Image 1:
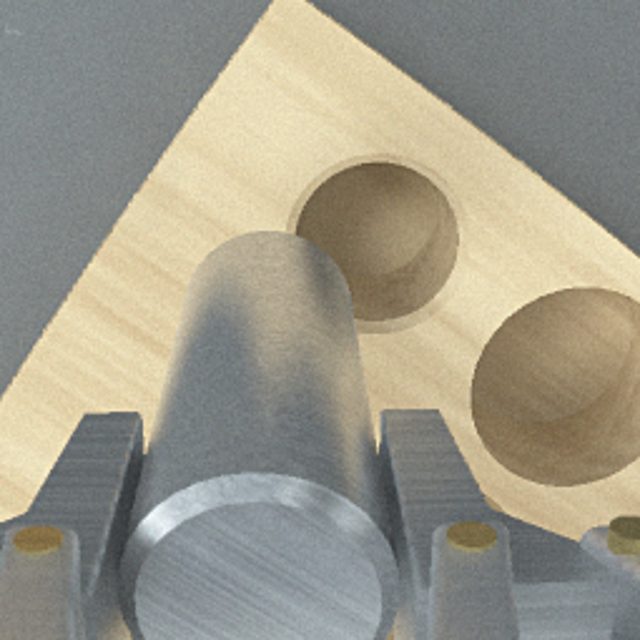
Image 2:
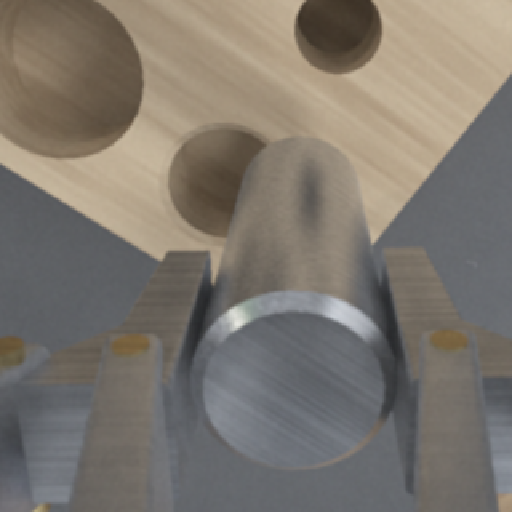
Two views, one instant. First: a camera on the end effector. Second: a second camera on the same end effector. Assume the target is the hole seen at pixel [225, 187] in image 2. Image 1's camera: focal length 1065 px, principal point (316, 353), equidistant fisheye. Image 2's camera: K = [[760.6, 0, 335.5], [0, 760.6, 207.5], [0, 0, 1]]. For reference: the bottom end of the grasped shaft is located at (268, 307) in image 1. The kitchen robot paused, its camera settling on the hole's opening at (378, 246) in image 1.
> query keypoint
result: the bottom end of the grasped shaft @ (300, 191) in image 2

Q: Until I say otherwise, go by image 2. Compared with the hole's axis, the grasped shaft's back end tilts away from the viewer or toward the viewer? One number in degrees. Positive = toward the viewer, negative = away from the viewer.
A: 1
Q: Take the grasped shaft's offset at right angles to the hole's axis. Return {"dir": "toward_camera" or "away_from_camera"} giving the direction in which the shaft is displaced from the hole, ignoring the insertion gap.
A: {"dir": "toward_camera"}
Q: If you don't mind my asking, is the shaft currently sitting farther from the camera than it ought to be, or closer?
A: closer
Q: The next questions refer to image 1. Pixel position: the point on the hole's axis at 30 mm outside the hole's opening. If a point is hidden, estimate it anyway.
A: (394, 294)
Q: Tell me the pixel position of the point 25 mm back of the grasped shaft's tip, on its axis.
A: (266, 364)
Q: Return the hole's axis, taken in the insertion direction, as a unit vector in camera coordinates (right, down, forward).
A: [-0.03, -0.36, 0.93]
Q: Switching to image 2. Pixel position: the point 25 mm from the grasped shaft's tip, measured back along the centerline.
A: (299, 228)
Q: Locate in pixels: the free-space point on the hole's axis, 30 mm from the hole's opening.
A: (212, 230)
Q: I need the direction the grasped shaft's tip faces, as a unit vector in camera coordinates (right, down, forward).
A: [-0.03, -0.33, 0.94]
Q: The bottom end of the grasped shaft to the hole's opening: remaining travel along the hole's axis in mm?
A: 19.3 mm
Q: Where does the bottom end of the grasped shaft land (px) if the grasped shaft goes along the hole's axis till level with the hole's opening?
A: (301, 166)
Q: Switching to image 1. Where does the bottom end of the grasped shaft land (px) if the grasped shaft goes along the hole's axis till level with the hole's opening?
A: (269, 274)
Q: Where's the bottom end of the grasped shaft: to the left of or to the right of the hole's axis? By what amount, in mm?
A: 21.0 mm left
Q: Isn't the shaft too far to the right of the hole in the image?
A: No
